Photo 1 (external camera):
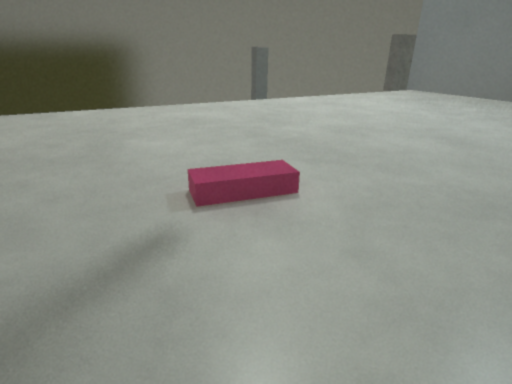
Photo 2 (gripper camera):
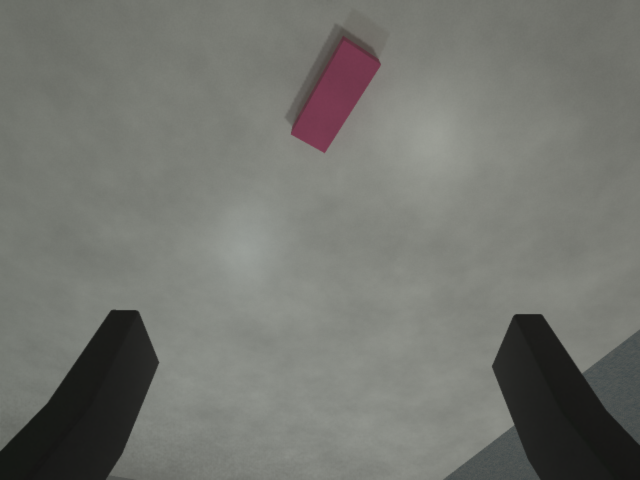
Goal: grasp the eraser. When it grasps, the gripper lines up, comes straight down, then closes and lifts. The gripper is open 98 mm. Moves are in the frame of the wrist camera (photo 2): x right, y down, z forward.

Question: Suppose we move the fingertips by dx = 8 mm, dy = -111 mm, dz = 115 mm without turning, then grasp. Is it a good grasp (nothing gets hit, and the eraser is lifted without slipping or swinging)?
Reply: Yes

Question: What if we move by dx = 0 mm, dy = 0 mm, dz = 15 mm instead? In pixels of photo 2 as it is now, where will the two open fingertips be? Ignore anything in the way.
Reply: (169, 327) and (480, 330)

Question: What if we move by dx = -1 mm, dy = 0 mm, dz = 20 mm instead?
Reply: (174, 323) and (471, 326)

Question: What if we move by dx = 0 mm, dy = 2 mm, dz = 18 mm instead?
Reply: (174, 332) and (476, 335)

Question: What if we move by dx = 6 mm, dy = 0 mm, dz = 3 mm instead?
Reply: (175, 335) and (517, 339)

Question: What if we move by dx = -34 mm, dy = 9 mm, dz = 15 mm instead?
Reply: (63, 355) and (371, 359)

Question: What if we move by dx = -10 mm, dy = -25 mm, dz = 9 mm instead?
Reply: (130, 249) and (454, 251)
